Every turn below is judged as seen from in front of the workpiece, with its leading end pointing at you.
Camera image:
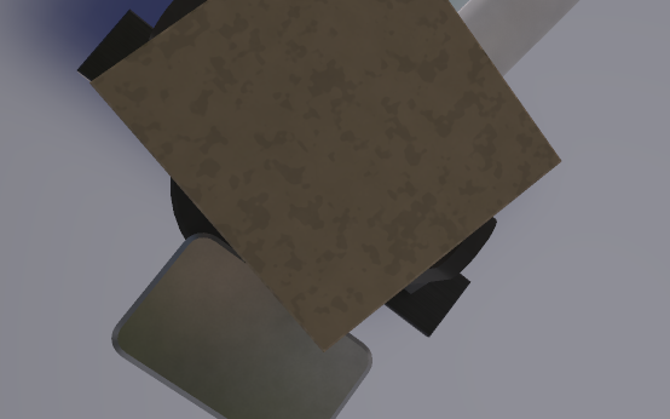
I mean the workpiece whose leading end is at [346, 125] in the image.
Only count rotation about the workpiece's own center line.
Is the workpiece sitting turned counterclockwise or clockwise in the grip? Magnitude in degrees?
13 degrees clockwise
